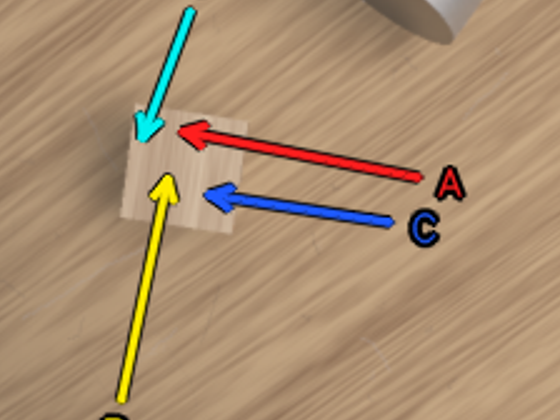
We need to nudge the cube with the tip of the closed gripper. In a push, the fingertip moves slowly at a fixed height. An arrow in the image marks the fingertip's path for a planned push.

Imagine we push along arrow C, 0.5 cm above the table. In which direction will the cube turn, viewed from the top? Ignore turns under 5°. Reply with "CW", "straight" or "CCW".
CW
